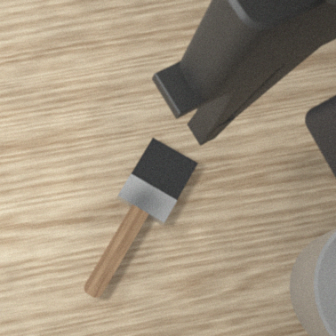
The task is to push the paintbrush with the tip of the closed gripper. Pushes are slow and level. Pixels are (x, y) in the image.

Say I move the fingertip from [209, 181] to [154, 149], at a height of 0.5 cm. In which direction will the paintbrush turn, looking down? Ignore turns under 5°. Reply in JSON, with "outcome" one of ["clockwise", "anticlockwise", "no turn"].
{"outcome": "anticlockwise"}
